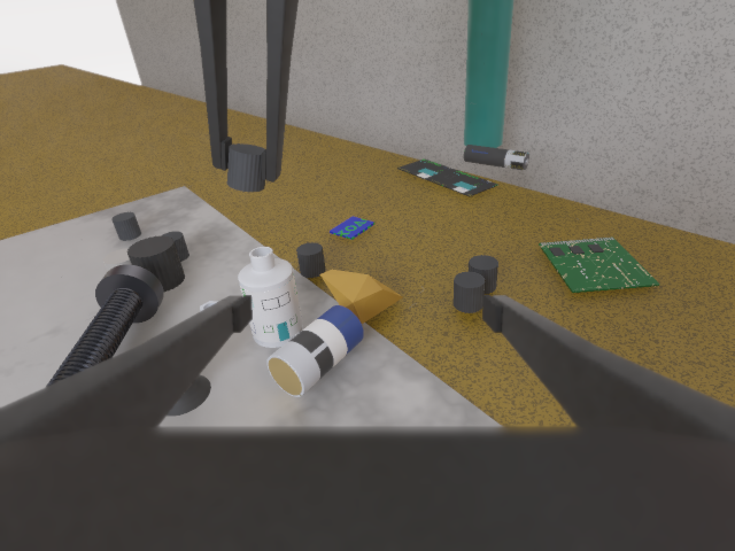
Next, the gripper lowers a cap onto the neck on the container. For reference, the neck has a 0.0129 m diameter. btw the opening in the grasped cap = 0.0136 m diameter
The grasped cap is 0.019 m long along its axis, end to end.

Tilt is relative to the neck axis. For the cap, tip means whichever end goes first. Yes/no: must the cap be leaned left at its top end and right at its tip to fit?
yes
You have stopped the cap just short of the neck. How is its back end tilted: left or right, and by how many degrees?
Right, 15.9°
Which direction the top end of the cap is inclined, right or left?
It is inclined to the right.
